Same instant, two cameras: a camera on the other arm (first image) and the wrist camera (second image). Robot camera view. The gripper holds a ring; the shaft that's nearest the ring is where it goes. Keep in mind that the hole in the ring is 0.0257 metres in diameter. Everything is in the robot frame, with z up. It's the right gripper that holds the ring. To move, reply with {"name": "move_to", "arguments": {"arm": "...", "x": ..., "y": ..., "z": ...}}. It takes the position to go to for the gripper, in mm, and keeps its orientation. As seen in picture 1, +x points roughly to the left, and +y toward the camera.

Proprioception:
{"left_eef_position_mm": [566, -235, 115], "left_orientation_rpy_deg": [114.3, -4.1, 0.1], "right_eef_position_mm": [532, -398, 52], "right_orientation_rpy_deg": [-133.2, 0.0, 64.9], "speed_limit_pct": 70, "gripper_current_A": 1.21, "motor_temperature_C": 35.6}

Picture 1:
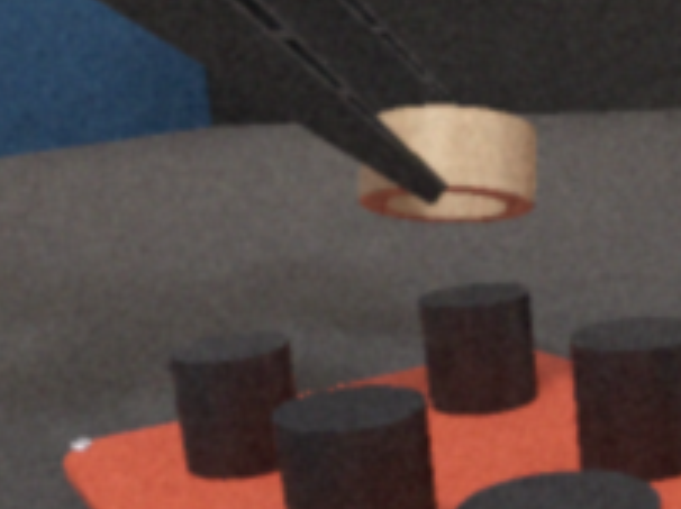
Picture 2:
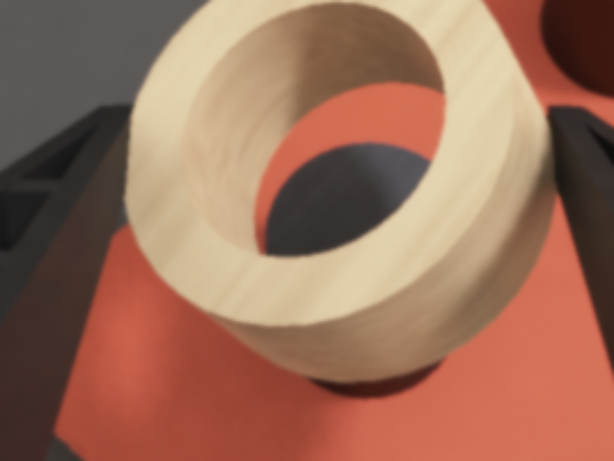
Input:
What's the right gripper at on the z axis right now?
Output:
52 mm
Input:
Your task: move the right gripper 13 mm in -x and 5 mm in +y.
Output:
{"name": "move_to", "arguments": {"arm": "right", "x": 519, "y": -393, "z": 52}}
